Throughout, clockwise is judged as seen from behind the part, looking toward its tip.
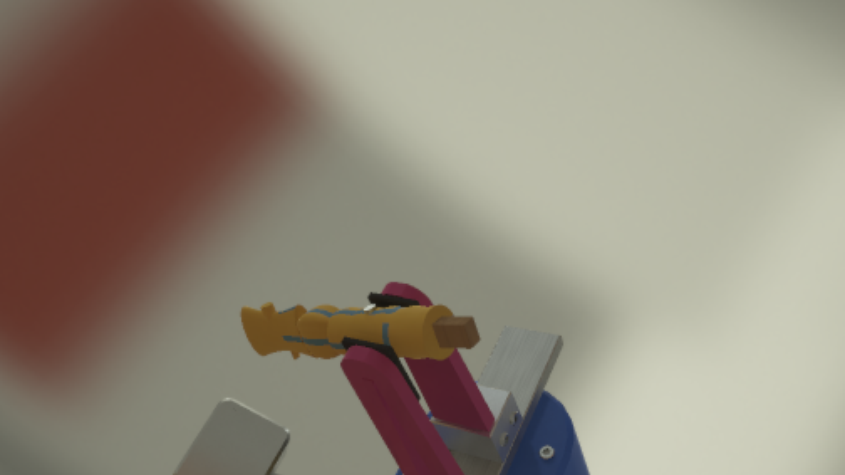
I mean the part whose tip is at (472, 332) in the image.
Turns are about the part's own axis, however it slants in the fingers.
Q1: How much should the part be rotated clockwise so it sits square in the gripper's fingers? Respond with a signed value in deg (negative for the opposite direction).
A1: 22
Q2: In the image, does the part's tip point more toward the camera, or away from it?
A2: toward
